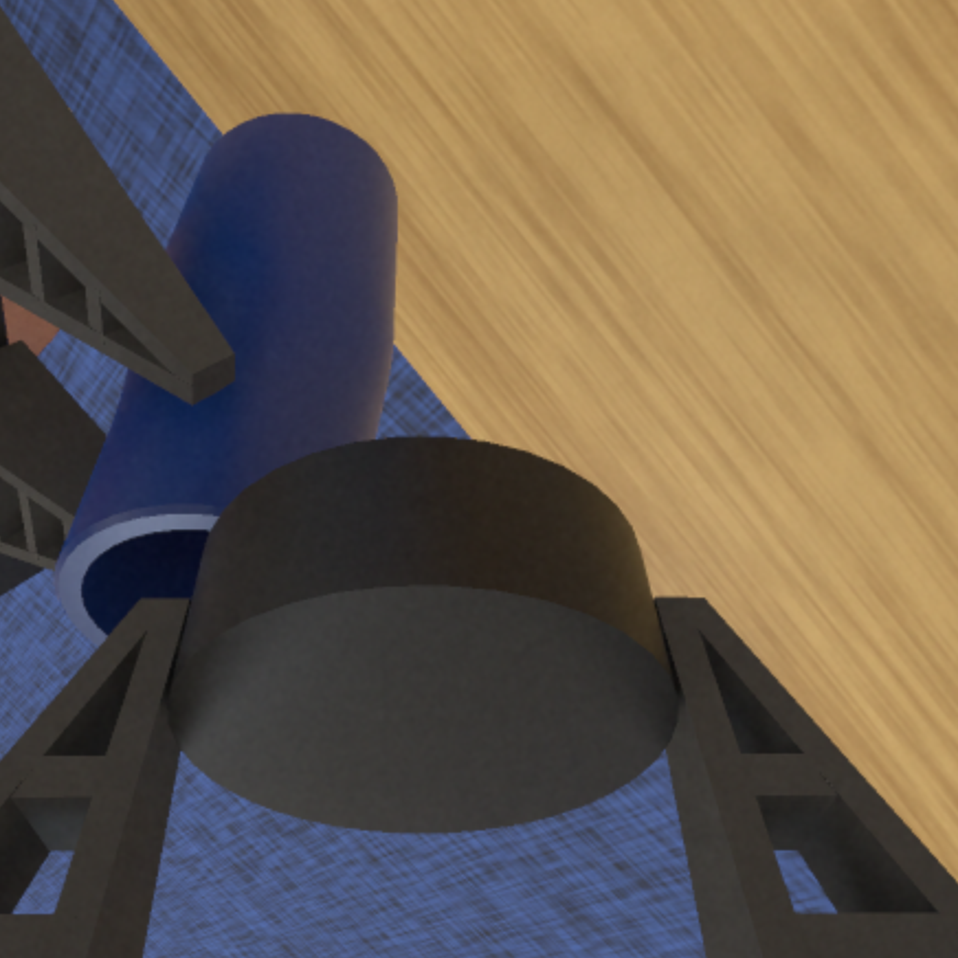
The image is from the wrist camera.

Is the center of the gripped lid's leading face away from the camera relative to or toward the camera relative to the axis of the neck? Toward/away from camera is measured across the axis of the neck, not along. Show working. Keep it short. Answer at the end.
Leading end at (421, 583), neck at (210, 608)
Gap along the axis ≈ 6.5 mm
Pushed straight on, it lands at (421, 516)
Its miss has a component of 110.0 px toward the camera
Scale that way ≈ 6.7 px/mm
Offset = 110.0 / 6.7 = 16.4 mm
Final answer: toward

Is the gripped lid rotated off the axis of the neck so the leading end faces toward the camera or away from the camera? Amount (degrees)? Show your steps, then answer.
Leading end at (421, 583)
10 mm back along its center line: (422, 710)
If it were straight, that would be at (422, 710)
The difference has a component of 0.0 px toward the camera
At about 7.44 px/mm, that's 0.0 / 7.44 = 0.0 mm
Its back end leans asin(0.0 / 10) = 0° that way
Final answer: 0°

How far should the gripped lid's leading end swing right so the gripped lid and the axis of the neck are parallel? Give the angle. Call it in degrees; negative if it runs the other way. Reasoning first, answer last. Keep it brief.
Leading end at (421, 583)
10 mm back along its center line: (422, 710)
If it were straight, that would be at (422, 710)
The difference has a component of 0.0 px left
At about 14.43 px/mm, that's 0.0 / 14.43 = 0.0 mm
Its back end leans asin(0.0 / 10) = 0° that way
Final answer: 0
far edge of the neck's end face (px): (210, 682)
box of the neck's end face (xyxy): [59, 514, 357, 683]
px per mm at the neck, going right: 10.8
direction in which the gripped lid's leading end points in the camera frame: [0.00, -0.62, 0.79]
